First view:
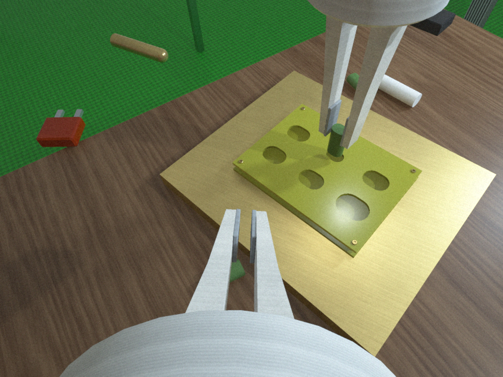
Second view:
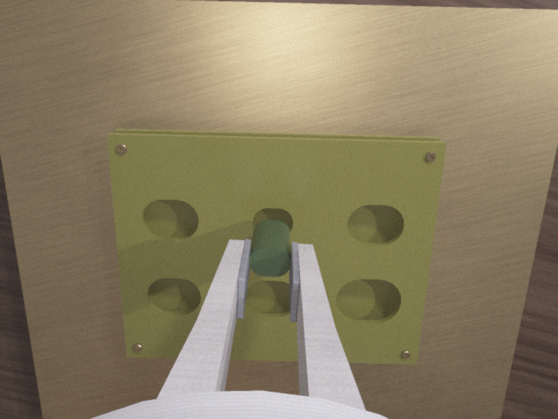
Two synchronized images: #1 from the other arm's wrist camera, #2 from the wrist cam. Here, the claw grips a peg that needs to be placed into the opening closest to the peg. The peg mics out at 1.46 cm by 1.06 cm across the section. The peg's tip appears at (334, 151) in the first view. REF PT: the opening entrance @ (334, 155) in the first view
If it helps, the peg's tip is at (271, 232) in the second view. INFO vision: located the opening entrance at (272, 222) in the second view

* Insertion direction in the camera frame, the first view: [0.04, 0.56, 0.83]
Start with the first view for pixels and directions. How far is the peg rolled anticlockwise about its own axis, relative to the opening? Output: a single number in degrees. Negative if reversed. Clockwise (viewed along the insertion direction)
-2
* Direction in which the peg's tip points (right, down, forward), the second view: [0.01, -0.33, 0.94]
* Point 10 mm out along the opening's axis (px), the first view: (336, 148)
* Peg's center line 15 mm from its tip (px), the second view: (270, 247)
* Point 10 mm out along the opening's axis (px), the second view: (272, 232)
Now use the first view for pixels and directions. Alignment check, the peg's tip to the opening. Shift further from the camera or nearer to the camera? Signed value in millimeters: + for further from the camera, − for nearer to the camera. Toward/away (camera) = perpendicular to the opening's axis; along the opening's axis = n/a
1.3
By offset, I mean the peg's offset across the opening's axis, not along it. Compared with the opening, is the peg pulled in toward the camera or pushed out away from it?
Pulled in
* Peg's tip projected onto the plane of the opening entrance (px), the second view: (272, 226)
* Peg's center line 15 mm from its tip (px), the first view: (337, 139)
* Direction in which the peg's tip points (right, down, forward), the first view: [0.04, 0.56, 0.83]
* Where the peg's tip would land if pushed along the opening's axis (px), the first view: (333, 156)
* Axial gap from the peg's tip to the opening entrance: 6.9 mm
